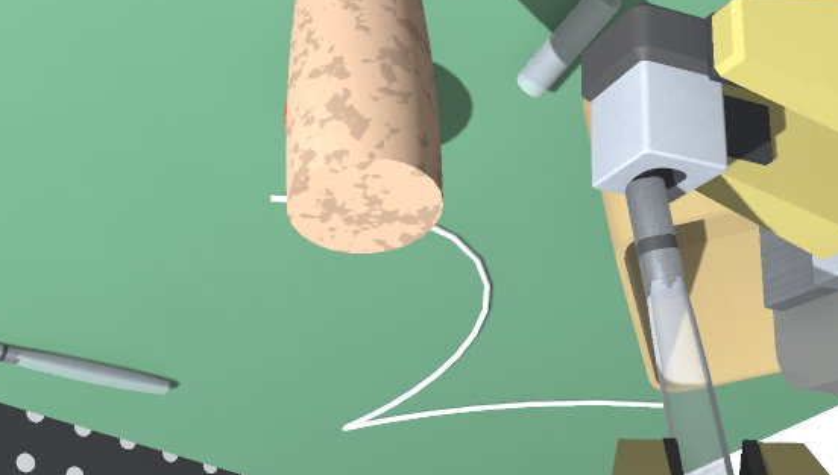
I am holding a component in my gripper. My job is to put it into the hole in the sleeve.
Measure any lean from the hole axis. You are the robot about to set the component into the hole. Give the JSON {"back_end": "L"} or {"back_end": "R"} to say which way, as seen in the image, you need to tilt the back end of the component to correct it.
{"back_end": "L"}
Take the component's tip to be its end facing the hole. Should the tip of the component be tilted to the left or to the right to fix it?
The tip should be tilted to the right.
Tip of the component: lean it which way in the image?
Right
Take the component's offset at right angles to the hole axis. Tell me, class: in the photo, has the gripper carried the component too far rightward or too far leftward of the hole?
It has carried it too far leftward.
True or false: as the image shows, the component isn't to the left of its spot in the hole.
False
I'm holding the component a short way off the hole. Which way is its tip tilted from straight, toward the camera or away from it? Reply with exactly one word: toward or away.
toward
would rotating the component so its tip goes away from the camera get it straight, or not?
yes
